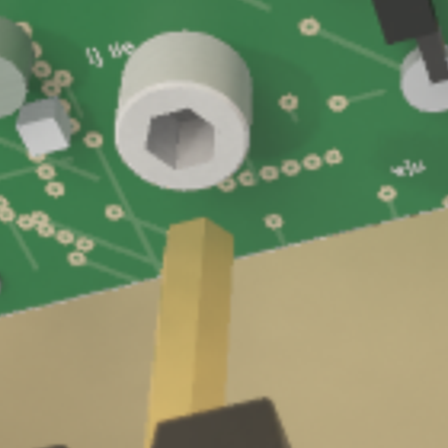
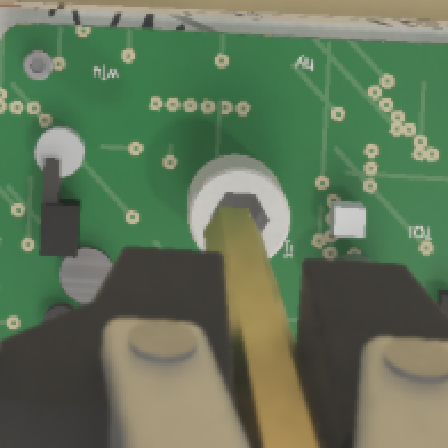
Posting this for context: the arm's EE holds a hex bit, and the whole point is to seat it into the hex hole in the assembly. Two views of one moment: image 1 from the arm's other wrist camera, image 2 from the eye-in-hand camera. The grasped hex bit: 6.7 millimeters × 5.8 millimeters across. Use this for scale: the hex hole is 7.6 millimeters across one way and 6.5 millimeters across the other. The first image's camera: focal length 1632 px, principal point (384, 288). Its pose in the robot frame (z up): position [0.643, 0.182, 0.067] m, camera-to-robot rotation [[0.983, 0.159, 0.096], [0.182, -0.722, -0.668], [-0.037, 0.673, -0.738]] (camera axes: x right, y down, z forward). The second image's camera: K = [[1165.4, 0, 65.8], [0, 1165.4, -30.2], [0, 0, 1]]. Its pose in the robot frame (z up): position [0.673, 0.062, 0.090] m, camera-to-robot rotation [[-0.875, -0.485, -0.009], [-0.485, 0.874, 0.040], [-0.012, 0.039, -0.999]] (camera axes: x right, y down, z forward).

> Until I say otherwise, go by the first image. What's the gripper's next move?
Shift the hex bit 2.4 mm left and 0.9 mm towards the camera. Then guide it straight in.

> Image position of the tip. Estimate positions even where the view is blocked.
(199, 242)

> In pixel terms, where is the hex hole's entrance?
(182, 139)

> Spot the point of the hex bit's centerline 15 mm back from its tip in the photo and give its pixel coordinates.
(189, 358)

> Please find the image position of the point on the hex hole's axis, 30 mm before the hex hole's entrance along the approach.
(160, 356)

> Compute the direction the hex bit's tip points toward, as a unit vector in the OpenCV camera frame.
[-0.03, -0.66, 0.75]

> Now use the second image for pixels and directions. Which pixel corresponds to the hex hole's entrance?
(239, 218)

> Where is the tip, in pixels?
(232, 231)

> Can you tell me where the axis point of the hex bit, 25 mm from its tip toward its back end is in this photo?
(246, 300)

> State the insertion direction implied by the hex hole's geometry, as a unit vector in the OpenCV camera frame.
[0.09, -0.04, 1.00]

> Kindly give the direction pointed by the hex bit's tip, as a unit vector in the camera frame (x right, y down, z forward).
[0.09, -0.04, 1.00]

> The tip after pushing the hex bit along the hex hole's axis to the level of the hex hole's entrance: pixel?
(225, 203)

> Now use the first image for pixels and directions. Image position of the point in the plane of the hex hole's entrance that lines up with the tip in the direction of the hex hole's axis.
(206, 150)
